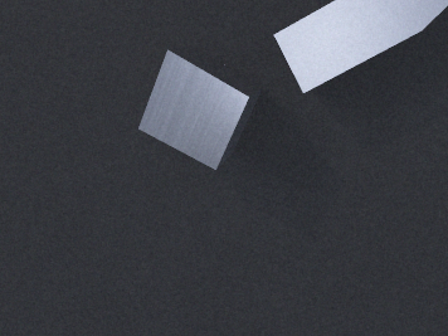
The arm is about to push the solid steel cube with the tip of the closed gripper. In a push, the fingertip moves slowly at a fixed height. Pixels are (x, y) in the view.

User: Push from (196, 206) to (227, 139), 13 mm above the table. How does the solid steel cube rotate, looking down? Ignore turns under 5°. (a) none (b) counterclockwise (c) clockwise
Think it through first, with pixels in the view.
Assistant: In the view, it goes mostly up.
The center of mass is at (204, 106).
The push's line passes right of the center of mass.
Pushing up, right of the center of mass, turns it counterclockwise.
Answer: b
